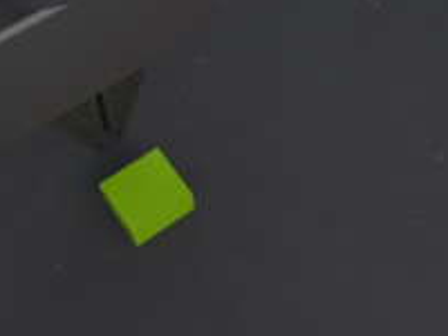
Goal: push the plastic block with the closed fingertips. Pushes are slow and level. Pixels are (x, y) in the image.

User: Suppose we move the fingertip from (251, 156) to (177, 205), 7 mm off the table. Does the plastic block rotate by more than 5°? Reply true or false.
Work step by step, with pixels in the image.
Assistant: In the image, it goes mostly left.
The center of mass is at (147, 196).
The push's line passes below the center of mass.
Pushing left, below the center of mass, turns it clockwise.
Answer: true
